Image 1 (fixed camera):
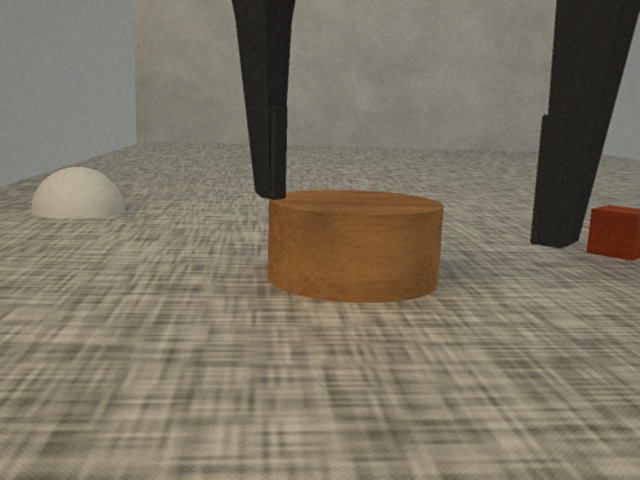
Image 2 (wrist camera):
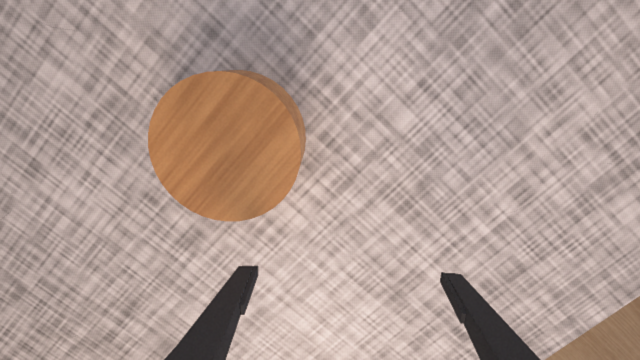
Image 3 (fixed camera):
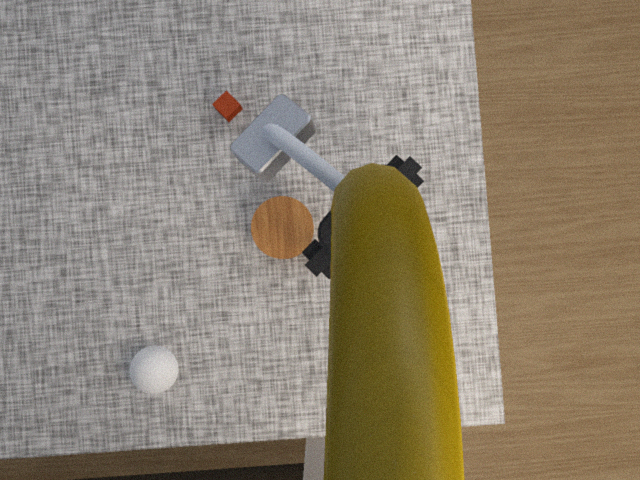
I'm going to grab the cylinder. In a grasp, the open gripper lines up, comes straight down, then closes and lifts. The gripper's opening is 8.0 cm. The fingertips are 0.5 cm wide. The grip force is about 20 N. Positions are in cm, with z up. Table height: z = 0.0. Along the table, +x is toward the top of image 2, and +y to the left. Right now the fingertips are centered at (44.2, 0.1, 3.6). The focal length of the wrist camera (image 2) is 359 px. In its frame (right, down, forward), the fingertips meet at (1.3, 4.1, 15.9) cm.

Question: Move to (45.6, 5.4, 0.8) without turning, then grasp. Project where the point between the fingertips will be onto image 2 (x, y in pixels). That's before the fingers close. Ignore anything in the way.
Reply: (242, 216)

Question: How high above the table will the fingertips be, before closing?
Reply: 0.8 cm

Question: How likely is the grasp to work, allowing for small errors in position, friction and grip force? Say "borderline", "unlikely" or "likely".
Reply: unlikely

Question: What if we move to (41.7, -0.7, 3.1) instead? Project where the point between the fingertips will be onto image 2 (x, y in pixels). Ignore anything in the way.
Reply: (364, 315)

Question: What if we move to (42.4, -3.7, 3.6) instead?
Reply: (432, 310)

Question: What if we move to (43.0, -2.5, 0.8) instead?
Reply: (396, 264)
